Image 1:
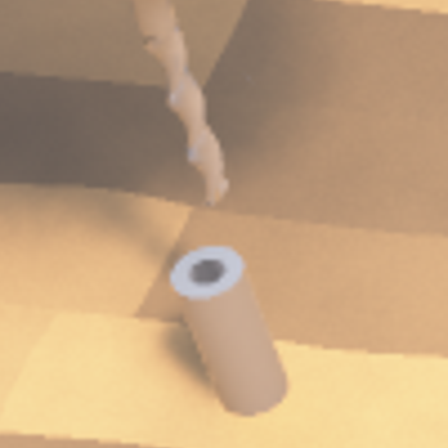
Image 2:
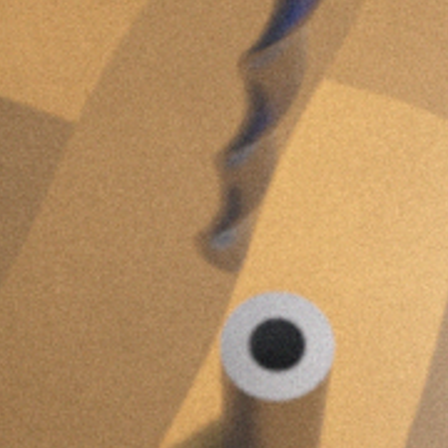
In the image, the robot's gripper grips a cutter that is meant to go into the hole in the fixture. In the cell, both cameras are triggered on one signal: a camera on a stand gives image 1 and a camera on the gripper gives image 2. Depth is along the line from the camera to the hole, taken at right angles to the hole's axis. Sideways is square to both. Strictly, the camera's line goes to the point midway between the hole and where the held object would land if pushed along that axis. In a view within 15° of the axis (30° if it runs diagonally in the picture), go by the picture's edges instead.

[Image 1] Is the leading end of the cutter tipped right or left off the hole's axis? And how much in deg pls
1° left
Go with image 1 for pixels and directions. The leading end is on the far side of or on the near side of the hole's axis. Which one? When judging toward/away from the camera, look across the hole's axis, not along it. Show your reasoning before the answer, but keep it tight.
Image 1: leading end at (216, 192), hole at (207, 272)
Image 2: leading end at (217, 255), hole at (277, 344)
Let g be the gap along the axis, d the offset away from image 1's camera, and s the offset to the right in image 1
s ≈ 5.0 mm
In image 1 it looks 9.7 mm out along the axis: 0.74 g + 0.68 d = 9.7
In image 2 it looks -5.3 mm across the axis (right is positive): -0.95 d - 0.32 s = -5.3
Solving: g = 9.5 mm, d = 3.9 mm
=> Far side
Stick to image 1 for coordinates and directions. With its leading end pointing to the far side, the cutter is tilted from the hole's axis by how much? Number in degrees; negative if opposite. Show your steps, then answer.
If it were straight, the cutter would be seen about 48° from end-on
It's seen about 39° from end-on
Its back end leans 48 - 39 = 9° to the near side, so its leading end points to the far side
=> 9
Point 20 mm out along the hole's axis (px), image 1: (166, 168)
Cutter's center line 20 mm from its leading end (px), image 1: (185, 102)
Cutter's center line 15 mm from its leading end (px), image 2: (246, 153)
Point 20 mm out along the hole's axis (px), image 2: (283, 239)
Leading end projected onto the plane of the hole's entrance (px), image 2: (218, 303)
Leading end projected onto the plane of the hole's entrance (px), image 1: (235, 241)
